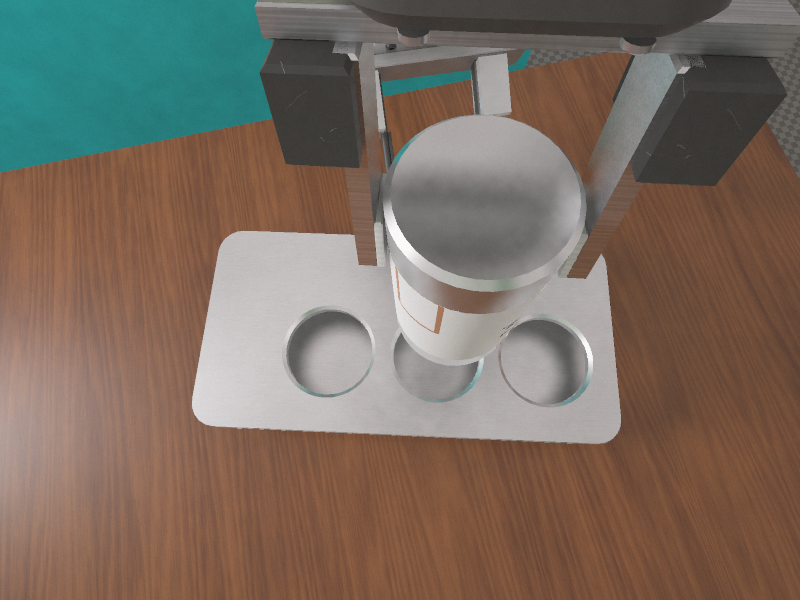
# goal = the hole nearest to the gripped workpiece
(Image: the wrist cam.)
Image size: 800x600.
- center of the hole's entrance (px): [436, 354]
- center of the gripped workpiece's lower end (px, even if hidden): [452, 311]
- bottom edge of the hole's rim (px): [437, 398]
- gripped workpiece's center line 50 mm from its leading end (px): [464, 266]
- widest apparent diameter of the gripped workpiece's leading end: 102 px
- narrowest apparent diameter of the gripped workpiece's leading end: 96 px
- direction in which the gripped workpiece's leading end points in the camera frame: [0.02, 0.32, 0.95]
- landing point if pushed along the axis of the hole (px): [439, 344]
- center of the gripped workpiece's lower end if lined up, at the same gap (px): [448, 324]
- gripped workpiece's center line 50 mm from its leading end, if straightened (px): [467, 270]
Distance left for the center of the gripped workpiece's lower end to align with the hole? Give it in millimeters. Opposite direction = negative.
+2.0
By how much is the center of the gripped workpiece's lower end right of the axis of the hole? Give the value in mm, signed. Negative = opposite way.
+2.0
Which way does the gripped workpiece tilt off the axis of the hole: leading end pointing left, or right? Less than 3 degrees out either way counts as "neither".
neither
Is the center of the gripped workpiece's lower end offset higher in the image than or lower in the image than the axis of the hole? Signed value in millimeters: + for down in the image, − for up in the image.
-5.8
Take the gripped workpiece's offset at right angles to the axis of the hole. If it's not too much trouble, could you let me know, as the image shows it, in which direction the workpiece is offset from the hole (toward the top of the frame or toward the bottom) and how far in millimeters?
Toward the top of the frame, 5.8 mm
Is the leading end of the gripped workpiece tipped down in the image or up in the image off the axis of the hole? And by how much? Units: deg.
down, 2 degrees
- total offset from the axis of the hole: 6.1 mm
